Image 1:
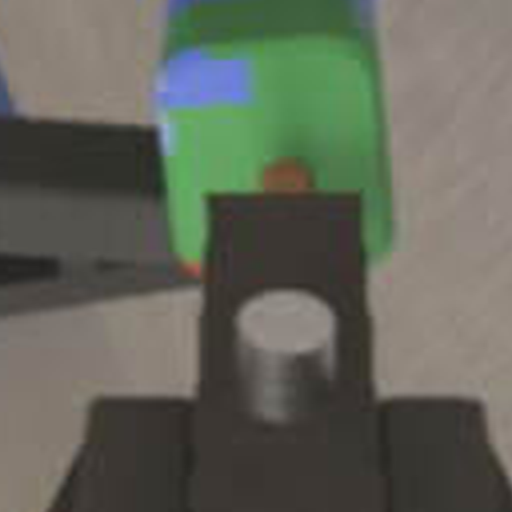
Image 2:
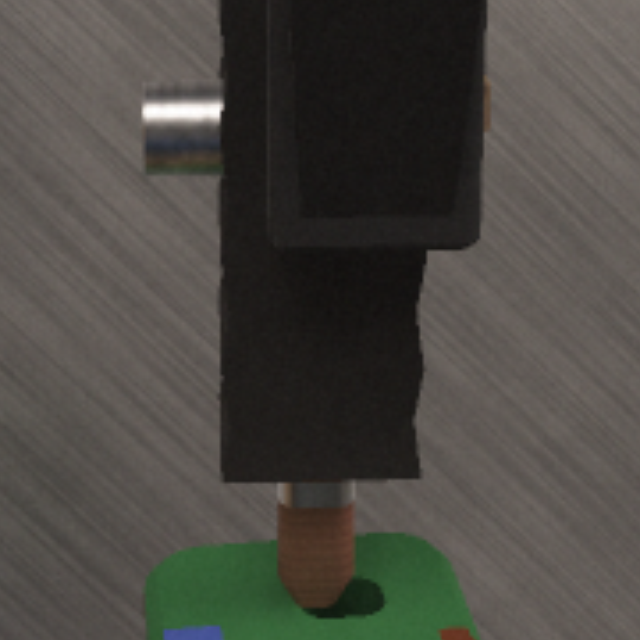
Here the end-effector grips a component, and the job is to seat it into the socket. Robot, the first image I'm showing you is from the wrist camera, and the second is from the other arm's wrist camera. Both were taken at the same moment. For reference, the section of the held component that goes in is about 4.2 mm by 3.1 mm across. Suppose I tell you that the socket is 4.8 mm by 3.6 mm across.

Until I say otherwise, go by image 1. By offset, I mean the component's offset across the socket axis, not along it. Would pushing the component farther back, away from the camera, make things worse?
No
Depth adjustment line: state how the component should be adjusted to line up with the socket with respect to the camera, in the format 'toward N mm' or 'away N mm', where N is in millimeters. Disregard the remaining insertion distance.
away 2 mm
